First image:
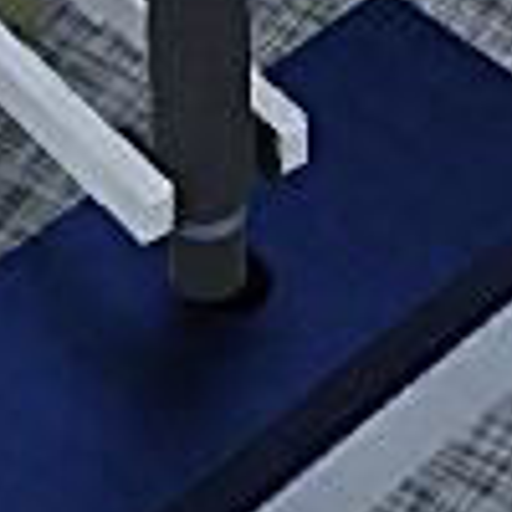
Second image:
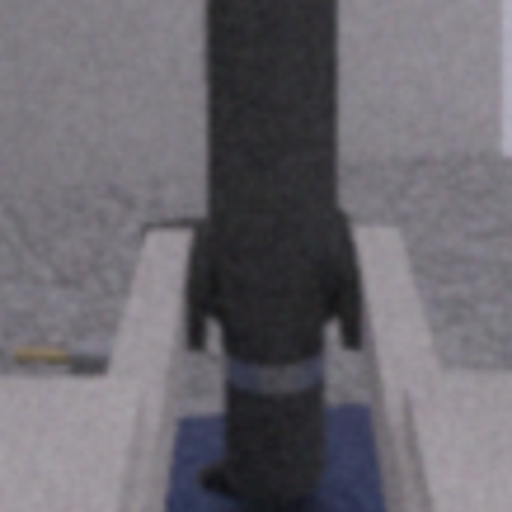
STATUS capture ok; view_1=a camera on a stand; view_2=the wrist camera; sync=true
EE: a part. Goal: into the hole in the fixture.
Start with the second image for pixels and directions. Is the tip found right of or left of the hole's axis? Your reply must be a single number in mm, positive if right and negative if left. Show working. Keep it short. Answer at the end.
Tip at (274, 474), hole at (255, 475)
Gap along the axis ≈ 0.9 mm
Pushed straight in, it lands at (274, 481)
Its miss has a component of 19.5 px right
Scale that way ≈ 7.88 px/mm
Offset = 19.5 / 7.88 = 2.5 mm
Final answer: 2.5

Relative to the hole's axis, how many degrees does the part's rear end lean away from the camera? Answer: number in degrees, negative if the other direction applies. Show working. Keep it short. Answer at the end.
If it were straight, the part would be seen about 69° from end-on
It's seen about 61° from end-on
Its rear end leans 69 - 61 = 8° toward the camera, so its tip points away from the camera
Final answer: -8

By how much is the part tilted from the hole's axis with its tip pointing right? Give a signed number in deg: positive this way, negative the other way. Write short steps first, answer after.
Tip at (274, 474)
50 mm back along its center line: (271, 83)
If it were straight, that would be at (268, 75)
The difference has a component of 2.6 px right
At about 8.26 px/mm, that's 2.6 / 8.26 = 0.3 mm
Its rear end leans asin(0.3 / 50) = 0° that way
Final answer: 0

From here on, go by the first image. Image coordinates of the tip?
(208, 274)

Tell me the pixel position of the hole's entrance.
(228, 279)

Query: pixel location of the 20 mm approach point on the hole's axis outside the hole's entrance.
(234, 198)

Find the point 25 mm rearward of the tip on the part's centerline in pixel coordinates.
(203, 160)

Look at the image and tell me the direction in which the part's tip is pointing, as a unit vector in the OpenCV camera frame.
[0.03, 0.77, 0.63]

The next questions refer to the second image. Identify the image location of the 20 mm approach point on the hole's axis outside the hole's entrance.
(252, 319)

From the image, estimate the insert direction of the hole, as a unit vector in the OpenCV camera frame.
[0.01, 1.00, 0.07]

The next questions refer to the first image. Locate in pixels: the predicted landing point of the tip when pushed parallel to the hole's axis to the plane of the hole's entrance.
(208, 277)
